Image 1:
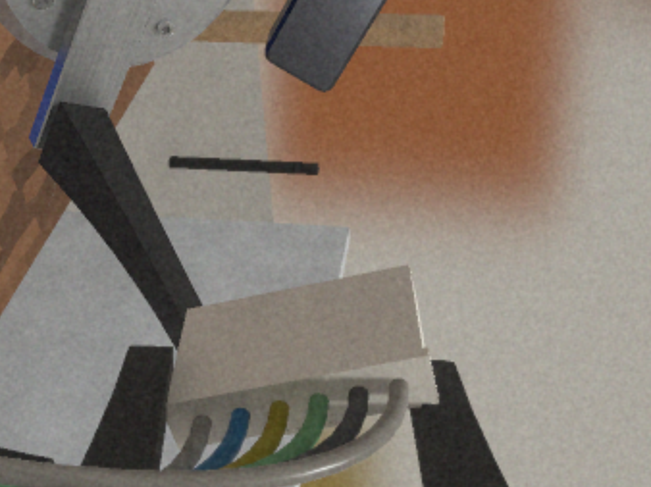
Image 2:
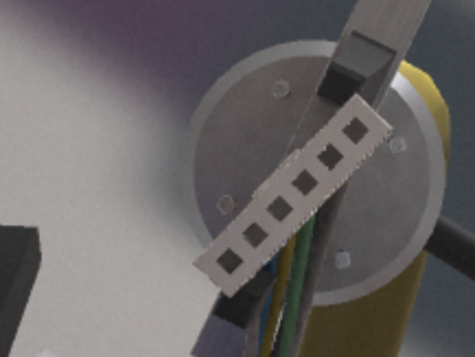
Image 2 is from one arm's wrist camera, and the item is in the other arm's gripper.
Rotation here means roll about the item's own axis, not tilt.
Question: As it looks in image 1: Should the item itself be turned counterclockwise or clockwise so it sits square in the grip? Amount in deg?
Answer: Clockwise, 18°

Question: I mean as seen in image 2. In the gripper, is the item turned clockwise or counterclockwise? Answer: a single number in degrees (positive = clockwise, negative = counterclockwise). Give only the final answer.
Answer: 18
